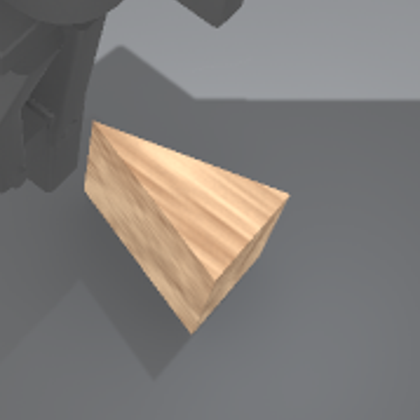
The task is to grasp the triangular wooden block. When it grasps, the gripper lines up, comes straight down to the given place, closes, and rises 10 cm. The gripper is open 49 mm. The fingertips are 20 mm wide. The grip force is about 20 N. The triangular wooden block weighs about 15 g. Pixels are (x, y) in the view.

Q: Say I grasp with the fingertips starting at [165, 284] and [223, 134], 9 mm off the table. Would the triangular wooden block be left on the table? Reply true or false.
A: true
